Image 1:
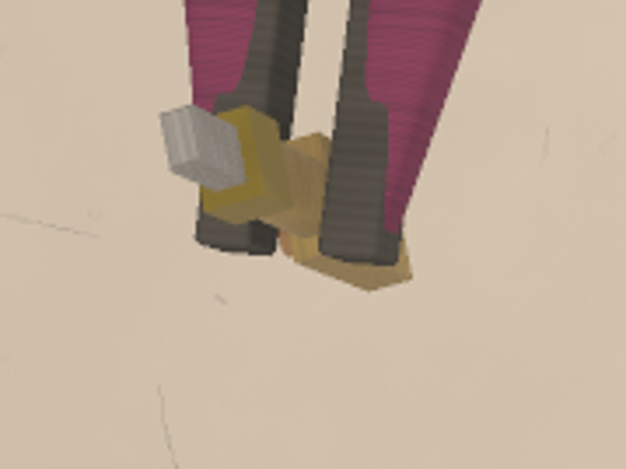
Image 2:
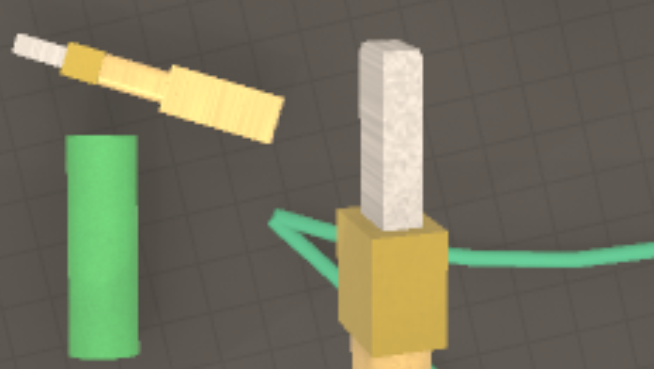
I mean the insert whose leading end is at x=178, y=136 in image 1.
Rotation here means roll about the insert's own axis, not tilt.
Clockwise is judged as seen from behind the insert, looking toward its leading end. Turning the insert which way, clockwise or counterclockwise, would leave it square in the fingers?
Counterclockwise
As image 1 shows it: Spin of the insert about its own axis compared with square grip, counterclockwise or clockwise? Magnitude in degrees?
Counterclockwise, 20°
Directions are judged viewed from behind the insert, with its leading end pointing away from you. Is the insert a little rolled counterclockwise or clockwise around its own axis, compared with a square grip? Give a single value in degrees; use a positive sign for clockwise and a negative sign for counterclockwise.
20
